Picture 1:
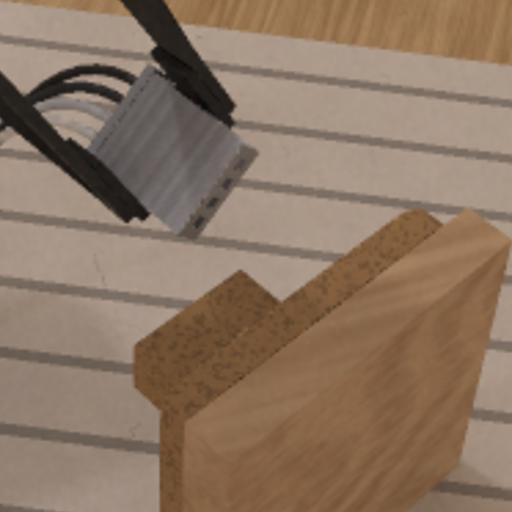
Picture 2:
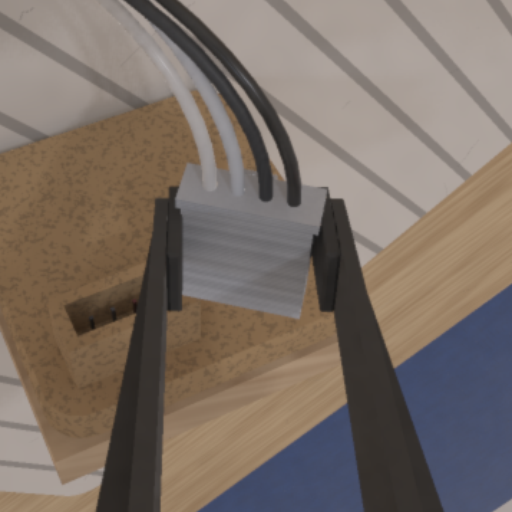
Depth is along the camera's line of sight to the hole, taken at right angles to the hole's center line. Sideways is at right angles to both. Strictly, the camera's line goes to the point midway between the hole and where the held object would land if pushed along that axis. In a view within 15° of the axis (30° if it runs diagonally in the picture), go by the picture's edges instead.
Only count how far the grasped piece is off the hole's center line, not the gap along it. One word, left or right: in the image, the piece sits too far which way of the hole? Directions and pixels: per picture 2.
right

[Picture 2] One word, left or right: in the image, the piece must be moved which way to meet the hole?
left

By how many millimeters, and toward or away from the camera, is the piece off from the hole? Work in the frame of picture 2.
5.9 mm toward the camera.

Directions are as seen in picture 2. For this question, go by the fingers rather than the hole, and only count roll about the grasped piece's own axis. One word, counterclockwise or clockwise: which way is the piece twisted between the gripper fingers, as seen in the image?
clockwise

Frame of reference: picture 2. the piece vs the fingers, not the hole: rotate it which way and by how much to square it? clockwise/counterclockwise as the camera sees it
counterclockwise, 14°

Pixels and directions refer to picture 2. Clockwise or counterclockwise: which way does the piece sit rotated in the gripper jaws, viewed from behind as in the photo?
Clockwise

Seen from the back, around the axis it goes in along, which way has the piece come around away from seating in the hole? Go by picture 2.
Clockwise
